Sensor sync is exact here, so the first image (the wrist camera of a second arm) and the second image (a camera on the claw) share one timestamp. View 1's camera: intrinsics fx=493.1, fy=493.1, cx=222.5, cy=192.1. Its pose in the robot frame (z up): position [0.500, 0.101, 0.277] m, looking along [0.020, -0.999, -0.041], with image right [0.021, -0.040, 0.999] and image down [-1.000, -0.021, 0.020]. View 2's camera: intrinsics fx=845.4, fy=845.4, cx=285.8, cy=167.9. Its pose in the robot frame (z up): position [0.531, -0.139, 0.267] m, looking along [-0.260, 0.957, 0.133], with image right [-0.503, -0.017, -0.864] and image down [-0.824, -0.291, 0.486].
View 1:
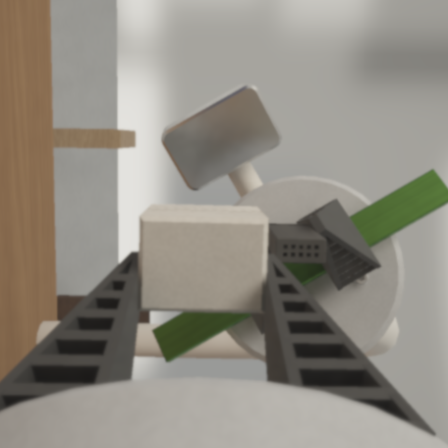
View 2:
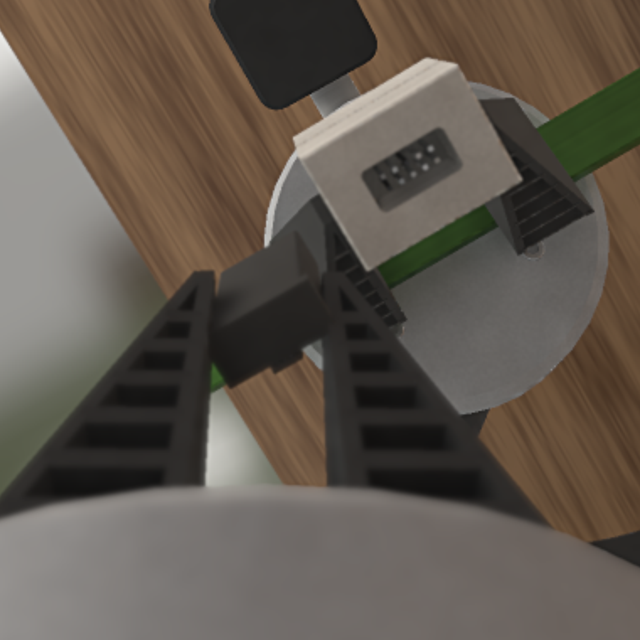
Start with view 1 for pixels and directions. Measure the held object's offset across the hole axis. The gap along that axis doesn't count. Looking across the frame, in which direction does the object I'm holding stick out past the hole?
To the right.
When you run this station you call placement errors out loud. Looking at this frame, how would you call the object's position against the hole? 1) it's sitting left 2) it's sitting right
2
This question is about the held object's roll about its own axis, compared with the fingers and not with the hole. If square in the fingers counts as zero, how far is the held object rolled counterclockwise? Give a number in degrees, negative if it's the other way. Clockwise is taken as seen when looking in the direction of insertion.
+31
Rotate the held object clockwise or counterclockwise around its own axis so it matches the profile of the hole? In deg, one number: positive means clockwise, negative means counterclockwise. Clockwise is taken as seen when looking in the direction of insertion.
0
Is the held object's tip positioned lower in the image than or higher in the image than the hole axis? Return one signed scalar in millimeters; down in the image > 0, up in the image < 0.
+2.2
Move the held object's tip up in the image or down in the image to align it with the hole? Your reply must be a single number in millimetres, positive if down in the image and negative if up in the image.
-2.2
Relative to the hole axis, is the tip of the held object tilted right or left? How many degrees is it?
left, 1°
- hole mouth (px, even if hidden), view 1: (203, 244)
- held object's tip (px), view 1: (300, 250)
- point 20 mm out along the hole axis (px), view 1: (203, 231)
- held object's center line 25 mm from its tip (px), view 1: (286, 234)
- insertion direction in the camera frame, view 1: [0.03, 0.08, -1.00]
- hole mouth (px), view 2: (412, 170)
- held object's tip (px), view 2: (268, 269)
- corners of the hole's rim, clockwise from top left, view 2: (358, 173), (441, 124), (465, 167), (383, 215)
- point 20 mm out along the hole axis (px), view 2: (441, 198)
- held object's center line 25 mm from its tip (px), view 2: (268, 334)
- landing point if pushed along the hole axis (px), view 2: (268, 266)
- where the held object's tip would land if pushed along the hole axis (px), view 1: (302, 252)
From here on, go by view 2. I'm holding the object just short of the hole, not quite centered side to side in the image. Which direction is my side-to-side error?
Leftward.
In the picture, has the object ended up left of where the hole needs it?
Yes
